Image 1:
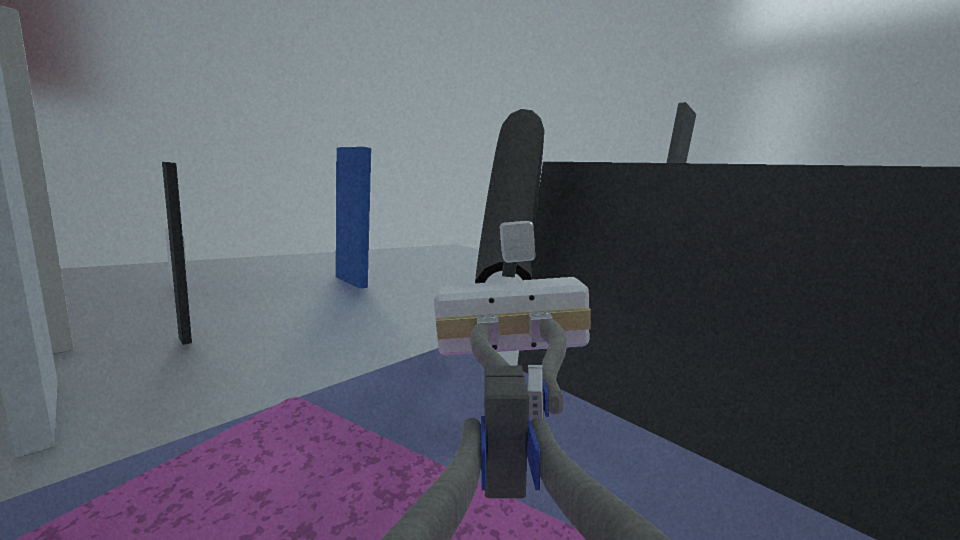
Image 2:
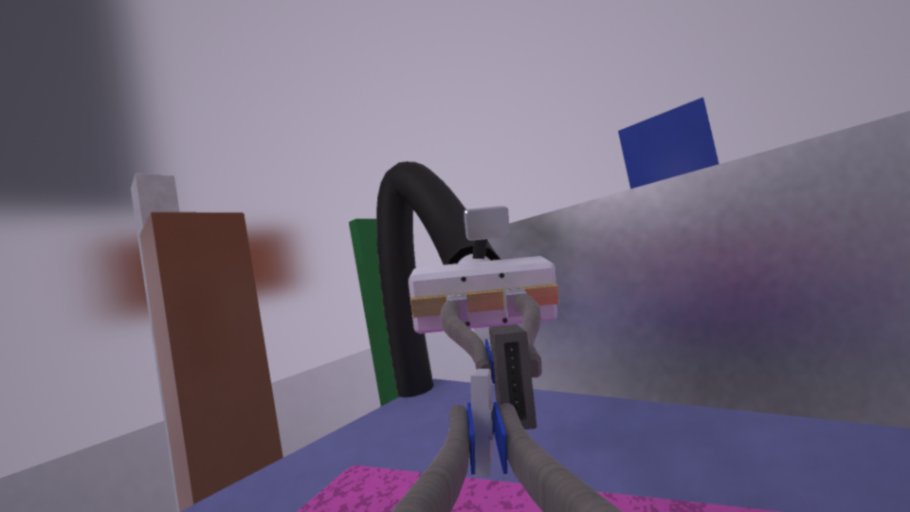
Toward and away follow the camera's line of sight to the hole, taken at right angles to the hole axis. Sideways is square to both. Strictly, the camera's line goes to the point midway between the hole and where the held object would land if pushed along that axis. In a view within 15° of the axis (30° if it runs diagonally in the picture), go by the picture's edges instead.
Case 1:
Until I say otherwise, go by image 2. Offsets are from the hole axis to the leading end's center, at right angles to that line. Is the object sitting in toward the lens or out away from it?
out
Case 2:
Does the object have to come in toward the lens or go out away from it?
in
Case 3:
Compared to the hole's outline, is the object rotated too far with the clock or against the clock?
with
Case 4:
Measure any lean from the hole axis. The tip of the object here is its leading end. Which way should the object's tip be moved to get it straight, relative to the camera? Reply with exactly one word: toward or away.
toward
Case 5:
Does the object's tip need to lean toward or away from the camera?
It needs to lean toward the camera.
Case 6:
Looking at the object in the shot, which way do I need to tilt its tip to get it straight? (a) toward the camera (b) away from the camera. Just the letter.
a
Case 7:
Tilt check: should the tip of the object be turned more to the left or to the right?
left
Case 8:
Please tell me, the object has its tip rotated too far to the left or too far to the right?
Too far to the right.
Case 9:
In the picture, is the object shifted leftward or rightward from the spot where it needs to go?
It's shifted leftward.
